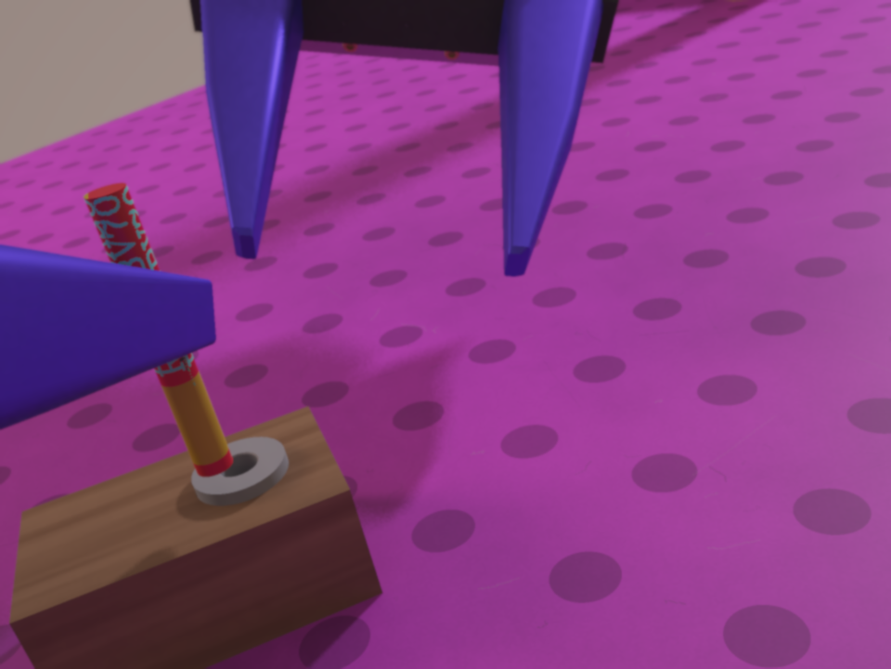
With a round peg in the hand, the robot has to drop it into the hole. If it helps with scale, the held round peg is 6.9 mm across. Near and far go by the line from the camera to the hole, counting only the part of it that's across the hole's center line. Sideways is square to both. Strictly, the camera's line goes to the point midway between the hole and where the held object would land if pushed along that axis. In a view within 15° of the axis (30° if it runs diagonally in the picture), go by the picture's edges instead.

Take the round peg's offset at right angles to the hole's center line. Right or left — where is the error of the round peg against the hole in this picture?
Left
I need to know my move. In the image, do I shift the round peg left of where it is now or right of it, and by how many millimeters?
Right of it, 4.1 mm
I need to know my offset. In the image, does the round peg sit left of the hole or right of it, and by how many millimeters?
Left of it, 4.1 mm
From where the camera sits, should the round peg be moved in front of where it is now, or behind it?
behind
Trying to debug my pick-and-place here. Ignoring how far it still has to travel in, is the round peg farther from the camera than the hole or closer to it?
Closer
